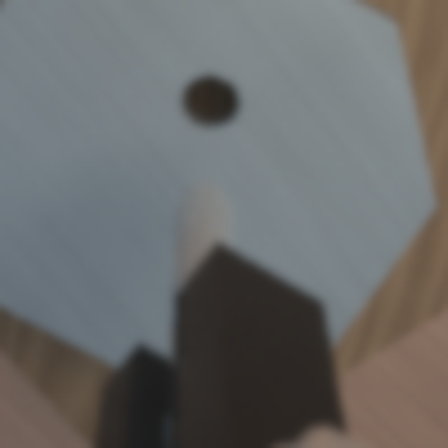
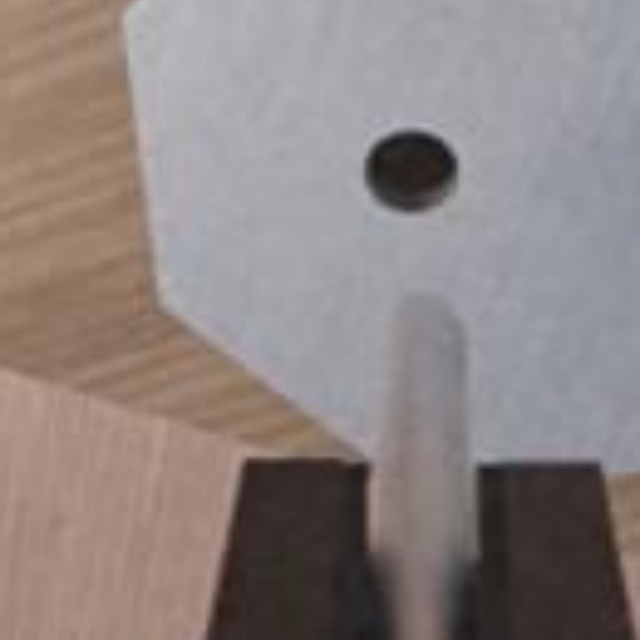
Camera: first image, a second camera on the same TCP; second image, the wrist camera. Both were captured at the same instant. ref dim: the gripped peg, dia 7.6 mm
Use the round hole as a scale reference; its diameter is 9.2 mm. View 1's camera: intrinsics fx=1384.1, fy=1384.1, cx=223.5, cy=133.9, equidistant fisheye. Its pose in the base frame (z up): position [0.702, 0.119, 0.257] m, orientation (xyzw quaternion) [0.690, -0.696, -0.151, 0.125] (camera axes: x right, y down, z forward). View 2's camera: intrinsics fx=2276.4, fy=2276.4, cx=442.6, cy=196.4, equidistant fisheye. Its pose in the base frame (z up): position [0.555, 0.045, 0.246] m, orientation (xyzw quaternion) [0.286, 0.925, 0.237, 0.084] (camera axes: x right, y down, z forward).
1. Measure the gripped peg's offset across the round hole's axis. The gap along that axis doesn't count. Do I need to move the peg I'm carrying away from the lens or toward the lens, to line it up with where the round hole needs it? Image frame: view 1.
I need to move it toward the lens.

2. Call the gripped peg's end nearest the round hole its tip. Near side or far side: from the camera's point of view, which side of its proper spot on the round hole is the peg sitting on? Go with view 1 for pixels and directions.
Far side
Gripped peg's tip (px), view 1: (205, 196)
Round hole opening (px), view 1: (210, 103)
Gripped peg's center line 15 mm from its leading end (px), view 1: (204, 249)
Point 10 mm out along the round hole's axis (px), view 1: (207, 126)
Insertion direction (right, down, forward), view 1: [0.03, -0.38, 0.92]
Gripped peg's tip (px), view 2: (423, 317)
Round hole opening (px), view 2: (412, 173)
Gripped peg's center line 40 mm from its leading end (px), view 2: (421, 584)
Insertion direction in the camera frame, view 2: [0.02, -0.49, 0.87]
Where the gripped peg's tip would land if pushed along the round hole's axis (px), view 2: (431, 156)
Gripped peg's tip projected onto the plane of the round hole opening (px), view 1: (213, 118)

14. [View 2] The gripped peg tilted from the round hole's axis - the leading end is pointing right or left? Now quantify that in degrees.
Left, 1.2°

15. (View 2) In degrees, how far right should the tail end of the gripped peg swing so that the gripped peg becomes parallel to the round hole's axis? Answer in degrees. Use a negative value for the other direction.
-1.2
